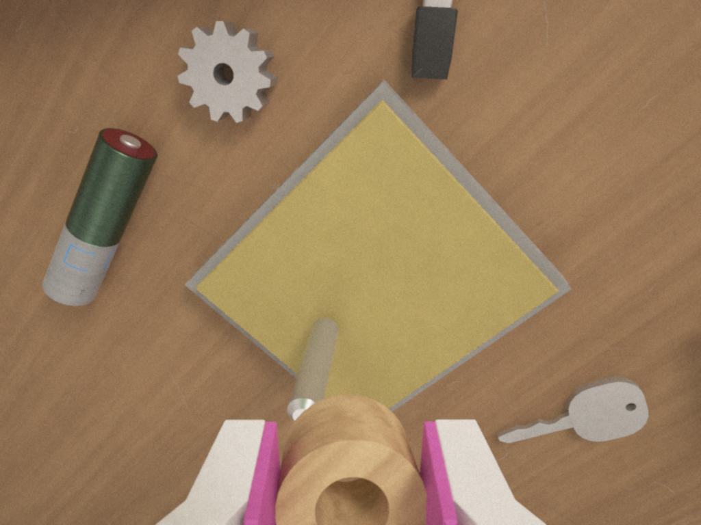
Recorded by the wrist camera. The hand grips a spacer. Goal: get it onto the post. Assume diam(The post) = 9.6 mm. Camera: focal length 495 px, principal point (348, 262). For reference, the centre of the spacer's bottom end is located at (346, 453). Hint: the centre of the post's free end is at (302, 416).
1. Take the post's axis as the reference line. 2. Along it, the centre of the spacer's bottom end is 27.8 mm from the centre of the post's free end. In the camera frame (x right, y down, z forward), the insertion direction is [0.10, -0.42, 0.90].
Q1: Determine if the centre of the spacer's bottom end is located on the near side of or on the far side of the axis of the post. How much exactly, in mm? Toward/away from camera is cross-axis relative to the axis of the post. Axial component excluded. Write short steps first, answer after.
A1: Leading end at (346, 453), post at (302, 416)
Gap along the axis ≈ 27.8 mm
Pushed straight on, it lands at (357, 370)
Its miss has a component of 56.4 px to the near side
Scale that way ≈ 2.95 px/mm
Offset = 56.4 / 2.95 = 19.1 mm
=> near side, 19.1 mm
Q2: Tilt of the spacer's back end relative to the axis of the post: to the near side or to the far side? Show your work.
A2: Leading end at (346, 453)
10 mm back along its center line: (349, 481)
If it were straight, that would be at (340, 494)
The difference has a component of 11.6 px to the near side
At about 3.77 px/mm, that's 11.6 / 3.77 = 3.1 mm
Its back end leans asin(3.1 / 10) = 18° that way, so its leading end points to the far side
=> near side
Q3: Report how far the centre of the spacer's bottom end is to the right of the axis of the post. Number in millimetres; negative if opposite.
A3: +11.8
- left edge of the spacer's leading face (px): (284, 443)
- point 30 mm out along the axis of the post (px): (277, 512)
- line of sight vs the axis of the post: 44°
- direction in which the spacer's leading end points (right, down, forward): [-0.06, -0.15, 0.99]
